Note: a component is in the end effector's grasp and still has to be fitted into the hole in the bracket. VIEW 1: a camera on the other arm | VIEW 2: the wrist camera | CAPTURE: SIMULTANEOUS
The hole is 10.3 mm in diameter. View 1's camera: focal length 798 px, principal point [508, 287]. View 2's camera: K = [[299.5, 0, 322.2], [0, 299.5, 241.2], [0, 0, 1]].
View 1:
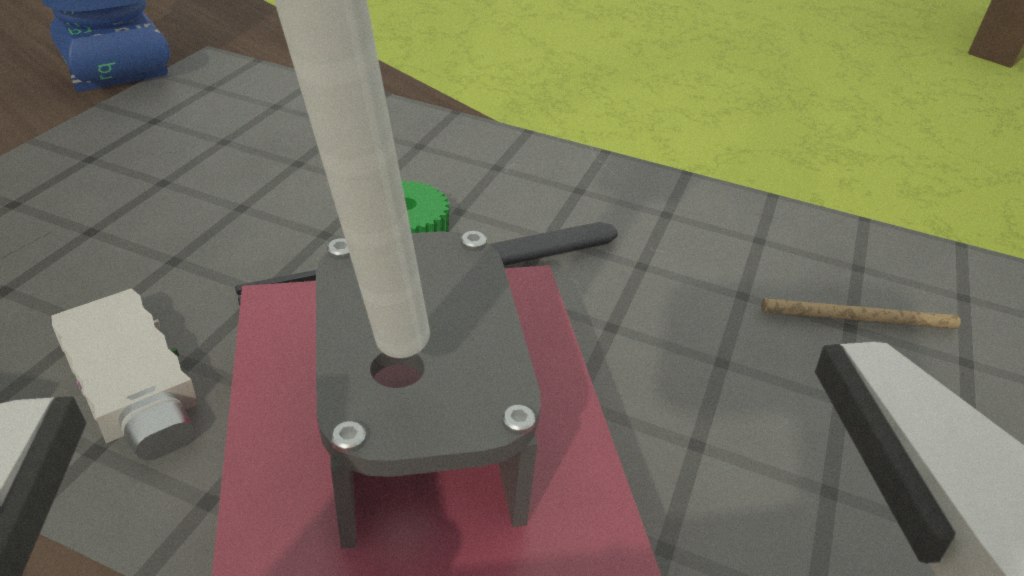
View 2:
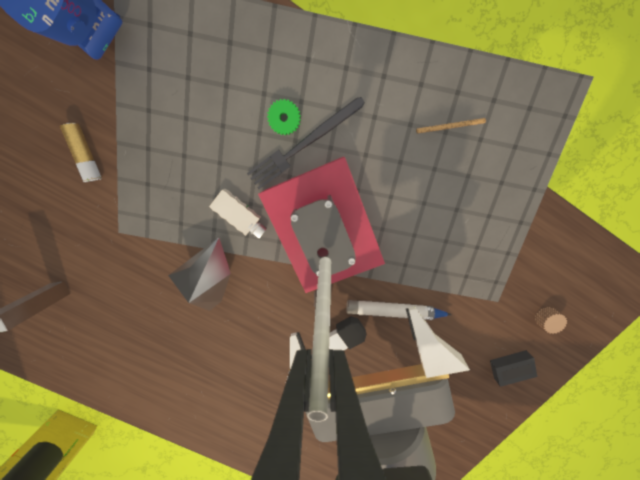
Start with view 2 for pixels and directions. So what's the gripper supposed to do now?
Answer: Tilt the component's back end 15 degrees nearer to the camera, pivoting on its tip. Shift the component 2.3 mm to the left and 3.1 mm nearer to the camera. Then push it straight in.
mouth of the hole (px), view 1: [397, 368]
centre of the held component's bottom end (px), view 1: [402, 334]
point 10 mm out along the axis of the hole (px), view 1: [396, 329]
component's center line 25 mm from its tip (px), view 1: [380, 245]
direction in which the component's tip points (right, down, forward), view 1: [0.02, 0.59, 0.81]
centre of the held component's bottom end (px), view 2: [325, 261]
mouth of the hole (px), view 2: [322, 253]
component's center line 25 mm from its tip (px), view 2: [324, 281]
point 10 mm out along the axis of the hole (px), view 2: [322, 257]
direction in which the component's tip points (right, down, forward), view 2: [0.04, -0.55, 0.84]
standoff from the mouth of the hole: 12.2 mm
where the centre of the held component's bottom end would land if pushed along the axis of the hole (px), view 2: [325, 256]
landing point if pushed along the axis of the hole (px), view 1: [403, 381]

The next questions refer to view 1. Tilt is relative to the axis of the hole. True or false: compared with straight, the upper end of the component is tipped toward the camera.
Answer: True

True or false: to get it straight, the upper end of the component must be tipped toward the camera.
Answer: False

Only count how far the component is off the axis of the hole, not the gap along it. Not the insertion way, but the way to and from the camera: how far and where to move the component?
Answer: 3.7 mm farther from the camera

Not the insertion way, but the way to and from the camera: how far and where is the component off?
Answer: 3.7 mm too close to the camera
